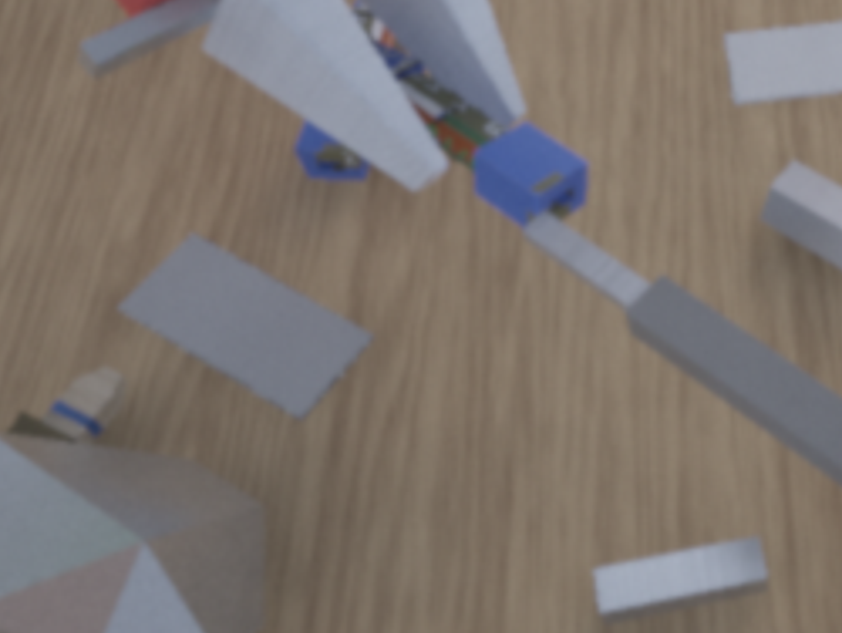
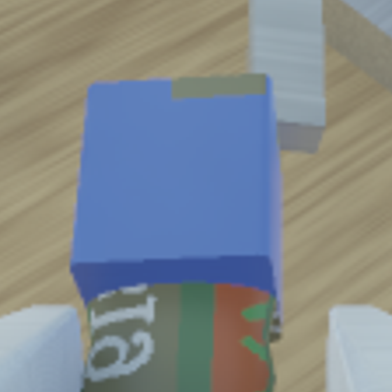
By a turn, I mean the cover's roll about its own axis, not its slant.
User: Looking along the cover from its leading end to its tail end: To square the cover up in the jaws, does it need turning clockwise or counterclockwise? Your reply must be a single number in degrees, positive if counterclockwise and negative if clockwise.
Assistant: 5
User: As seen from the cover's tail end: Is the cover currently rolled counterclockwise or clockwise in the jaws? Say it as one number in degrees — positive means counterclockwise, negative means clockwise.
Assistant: 5
